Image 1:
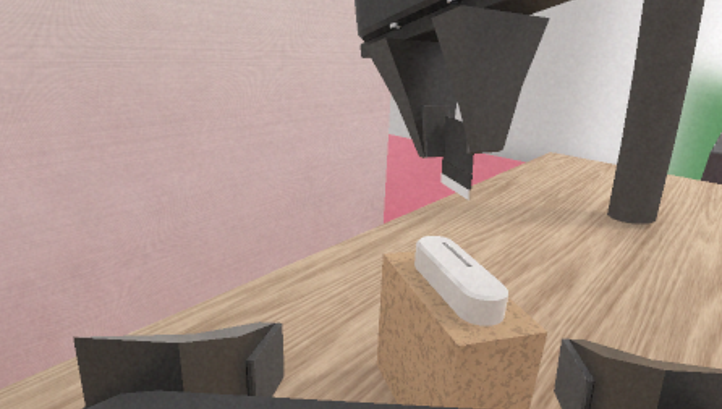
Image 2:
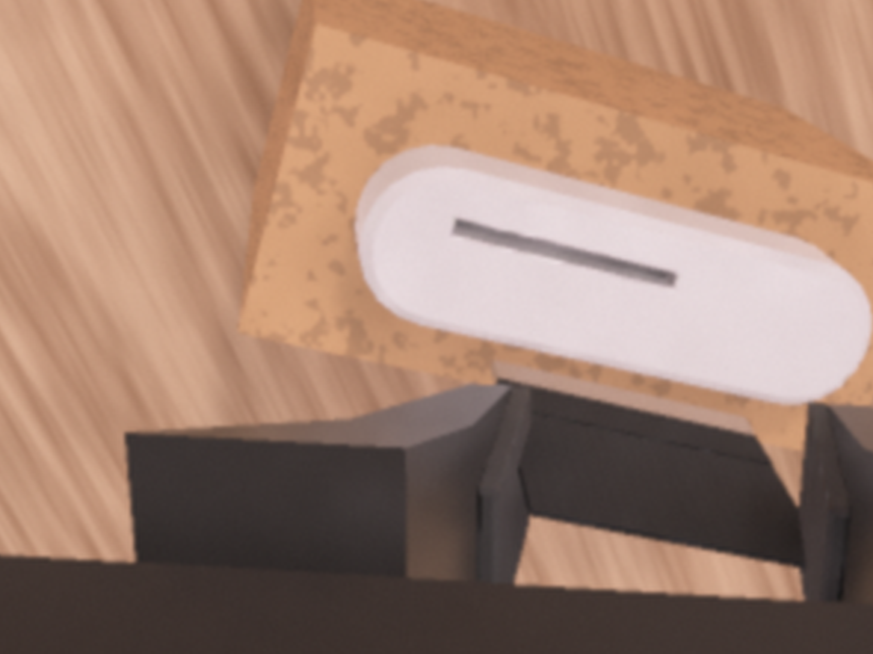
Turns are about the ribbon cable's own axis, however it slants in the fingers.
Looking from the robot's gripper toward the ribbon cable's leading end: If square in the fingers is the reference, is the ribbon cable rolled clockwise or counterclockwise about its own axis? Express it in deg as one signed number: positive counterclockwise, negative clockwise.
-17
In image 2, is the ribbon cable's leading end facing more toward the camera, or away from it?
away
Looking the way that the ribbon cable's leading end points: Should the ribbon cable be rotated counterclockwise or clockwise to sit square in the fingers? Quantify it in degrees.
17° counterclockwise
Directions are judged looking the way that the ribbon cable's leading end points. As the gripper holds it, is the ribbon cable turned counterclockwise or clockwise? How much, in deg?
17° clockwise
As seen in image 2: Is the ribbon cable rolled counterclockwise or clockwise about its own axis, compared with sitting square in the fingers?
clockwise
